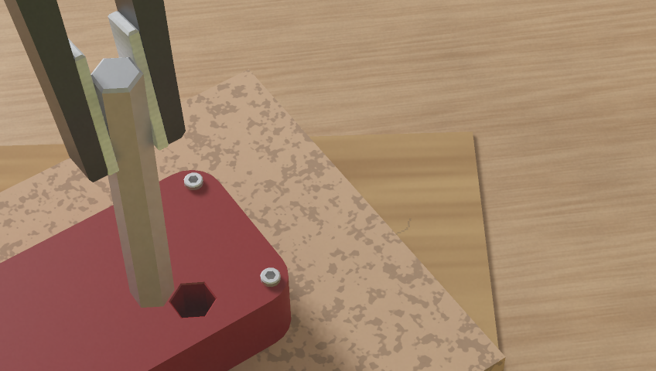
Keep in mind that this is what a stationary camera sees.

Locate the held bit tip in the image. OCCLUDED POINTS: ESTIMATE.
(152, 292)

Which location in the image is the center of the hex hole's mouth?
(193, 299)

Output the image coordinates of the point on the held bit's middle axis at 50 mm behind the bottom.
(129, 153)

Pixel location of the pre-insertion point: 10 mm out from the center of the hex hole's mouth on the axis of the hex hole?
(189, 275)

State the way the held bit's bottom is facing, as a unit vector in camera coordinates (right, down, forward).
[-0.01, 0.60, 0.80]

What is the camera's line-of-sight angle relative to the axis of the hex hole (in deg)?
34°

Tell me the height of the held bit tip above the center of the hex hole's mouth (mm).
17.1 mm

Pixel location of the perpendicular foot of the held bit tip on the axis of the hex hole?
(186, 258)

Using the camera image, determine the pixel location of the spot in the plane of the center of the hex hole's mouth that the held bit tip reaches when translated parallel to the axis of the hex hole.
(160, 333)

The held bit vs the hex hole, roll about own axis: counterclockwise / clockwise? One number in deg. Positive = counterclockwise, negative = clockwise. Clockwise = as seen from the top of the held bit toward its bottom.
0

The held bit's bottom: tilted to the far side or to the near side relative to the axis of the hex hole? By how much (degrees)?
far side, 2°

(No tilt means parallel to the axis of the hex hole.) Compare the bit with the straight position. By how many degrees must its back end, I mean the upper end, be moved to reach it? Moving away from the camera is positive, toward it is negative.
+2°

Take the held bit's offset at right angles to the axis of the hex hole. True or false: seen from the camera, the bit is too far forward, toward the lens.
True

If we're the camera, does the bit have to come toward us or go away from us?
away from us

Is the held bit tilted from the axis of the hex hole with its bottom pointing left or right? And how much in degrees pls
left, 1°

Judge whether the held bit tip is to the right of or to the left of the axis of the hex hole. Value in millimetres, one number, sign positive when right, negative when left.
-8.8

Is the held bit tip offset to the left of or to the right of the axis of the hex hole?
left
